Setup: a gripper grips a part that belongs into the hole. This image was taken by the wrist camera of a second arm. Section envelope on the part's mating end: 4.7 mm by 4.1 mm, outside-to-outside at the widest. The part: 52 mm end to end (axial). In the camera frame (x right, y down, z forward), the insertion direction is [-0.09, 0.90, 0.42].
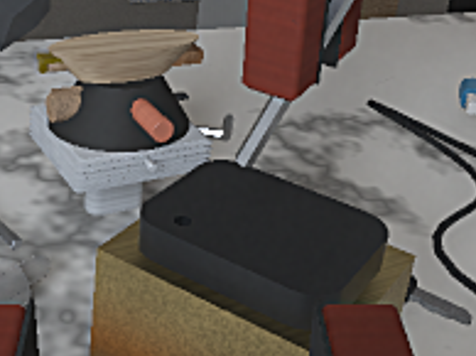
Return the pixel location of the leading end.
(242, 162)

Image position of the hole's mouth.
(182, 220)

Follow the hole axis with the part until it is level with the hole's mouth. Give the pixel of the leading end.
(228, 262)

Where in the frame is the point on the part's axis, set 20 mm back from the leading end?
(284, 93)

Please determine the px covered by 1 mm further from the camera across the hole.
2.1

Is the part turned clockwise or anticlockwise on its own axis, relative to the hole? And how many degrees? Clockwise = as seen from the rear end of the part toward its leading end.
Can't tell exactly from this view: somewhere between 39.0° clockwise and 17.0° anticlockwise. A closer look or another angle would help.

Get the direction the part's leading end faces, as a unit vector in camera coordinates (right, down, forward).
[-0.42, 0.78, 0.46]

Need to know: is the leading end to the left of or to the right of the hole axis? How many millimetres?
13 mm right

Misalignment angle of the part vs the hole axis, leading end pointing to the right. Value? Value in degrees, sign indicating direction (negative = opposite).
-19.7

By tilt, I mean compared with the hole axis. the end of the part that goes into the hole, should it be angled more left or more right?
right

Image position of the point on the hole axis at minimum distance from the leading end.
(194, 125)

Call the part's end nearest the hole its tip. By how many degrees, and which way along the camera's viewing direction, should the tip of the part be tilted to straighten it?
3.3° toward the camera

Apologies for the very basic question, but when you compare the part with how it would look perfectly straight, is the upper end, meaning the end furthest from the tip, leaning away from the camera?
No

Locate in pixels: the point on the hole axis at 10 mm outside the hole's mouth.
(186, 187)

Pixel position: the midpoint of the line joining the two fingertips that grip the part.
(300, 67)

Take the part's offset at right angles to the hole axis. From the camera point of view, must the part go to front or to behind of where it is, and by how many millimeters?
To behind, 16 mm

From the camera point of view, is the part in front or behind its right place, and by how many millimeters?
In front, 16 mm
